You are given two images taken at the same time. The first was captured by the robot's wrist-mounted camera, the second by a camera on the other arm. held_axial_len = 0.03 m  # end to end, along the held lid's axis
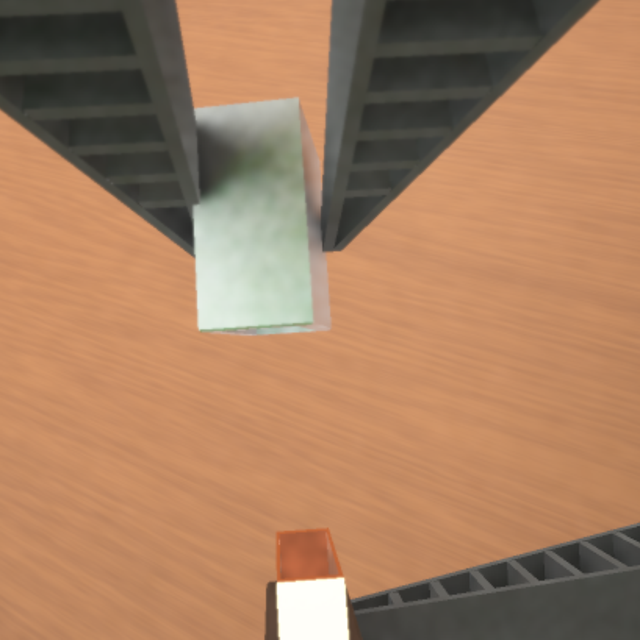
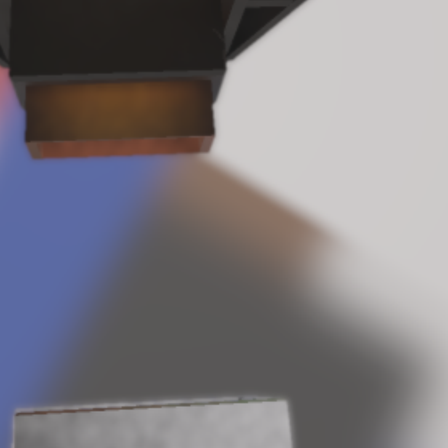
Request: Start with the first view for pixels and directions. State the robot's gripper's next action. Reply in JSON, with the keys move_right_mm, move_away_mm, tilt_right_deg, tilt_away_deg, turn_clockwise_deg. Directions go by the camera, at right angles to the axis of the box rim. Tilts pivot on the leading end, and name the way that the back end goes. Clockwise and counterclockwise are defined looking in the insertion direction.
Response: {"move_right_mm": 2.6, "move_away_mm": 1.9, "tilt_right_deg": 0, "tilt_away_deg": 0, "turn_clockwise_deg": -9}
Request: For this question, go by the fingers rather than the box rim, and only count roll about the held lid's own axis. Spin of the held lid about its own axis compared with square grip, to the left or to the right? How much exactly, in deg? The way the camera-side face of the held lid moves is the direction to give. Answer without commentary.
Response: Left, 9°
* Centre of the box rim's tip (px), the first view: x=305, y=552
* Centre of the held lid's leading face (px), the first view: x=274, y=331
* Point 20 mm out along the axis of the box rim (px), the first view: x=297, y=411
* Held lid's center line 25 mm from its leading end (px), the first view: x=265, y=168
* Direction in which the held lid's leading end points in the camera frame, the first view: [0.06, 0.99, -0.14]
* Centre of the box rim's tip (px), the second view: x=120, y=148
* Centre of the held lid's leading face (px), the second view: x=144, y=403
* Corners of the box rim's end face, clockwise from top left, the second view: x=24, y=142, x=216, y=135, x=209, y=153, x=31, y=160
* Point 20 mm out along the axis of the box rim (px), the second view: x=125, y=299
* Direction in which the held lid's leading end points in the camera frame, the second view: [-0.04, -0.91, 0.41]
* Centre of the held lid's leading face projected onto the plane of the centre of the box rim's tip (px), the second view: x=134, y=153
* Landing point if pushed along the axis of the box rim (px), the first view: x=287, y=557
